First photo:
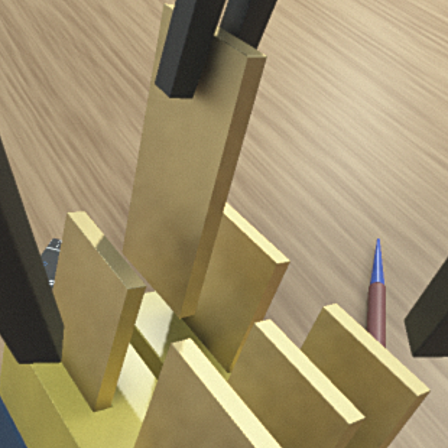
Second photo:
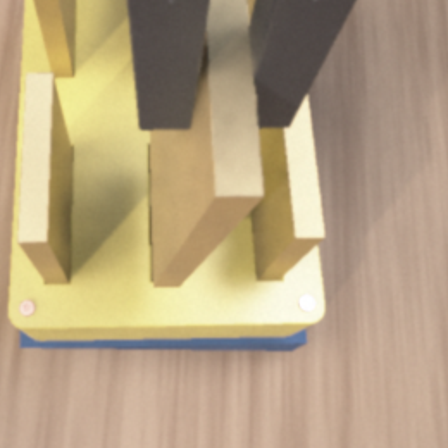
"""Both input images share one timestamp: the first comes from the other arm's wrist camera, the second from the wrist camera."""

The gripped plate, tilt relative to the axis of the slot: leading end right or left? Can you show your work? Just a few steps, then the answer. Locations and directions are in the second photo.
Leading end at (163, 205)
50 mm back along its center line: (190, 145)
If it were straight, that would be at (171, 140)
The difference has a component of 18.6 px right
At about 4.97 px/mm, that's 18.6 / 4.97 = 3.7 mm
Its tail end leans asin(3.7 / 50) = 4° that way, so its leading end points left
=> left
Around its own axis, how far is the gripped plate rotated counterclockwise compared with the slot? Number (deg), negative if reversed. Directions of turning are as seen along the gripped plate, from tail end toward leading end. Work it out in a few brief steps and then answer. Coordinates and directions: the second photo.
Across its leading end, its midline runs from (151, 205) to (176, 205)
Matched to the slot, that would run from (151, 205) to (176, 205)
So it's rolled about 0°
=> 0
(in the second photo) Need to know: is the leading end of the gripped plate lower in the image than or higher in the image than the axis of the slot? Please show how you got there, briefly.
Leading end at (163, 205), slot at (161, 210)
Gap along the axis ≈ 30.1 mm
Pushed straight in, it lands at (160, 231)
Its miss has a component of 21.2 px toward the bottom of the picture
Scale that way ≈ 3.26 px/mm
Offset = 21.2 / 3.26 = 6.5 mm
=> lower
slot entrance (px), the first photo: (145, 351)
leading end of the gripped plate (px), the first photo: (156, 282)
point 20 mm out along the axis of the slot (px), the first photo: (157, 313)
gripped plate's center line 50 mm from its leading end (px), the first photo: (183, 162)
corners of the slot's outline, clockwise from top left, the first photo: (112, 319), (127, 316), (181, 386), (165, 390)
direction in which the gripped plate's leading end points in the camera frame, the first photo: [-0.19, 0.75, 0.64]
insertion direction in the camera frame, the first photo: [-0.26, 0.75, 0.61]
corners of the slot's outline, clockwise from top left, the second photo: (147, 144), (170, 144), (176, 281), (151, 281)
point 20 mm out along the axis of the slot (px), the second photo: (163, 192)
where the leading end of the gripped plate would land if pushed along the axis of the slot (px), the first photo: (138, 340)
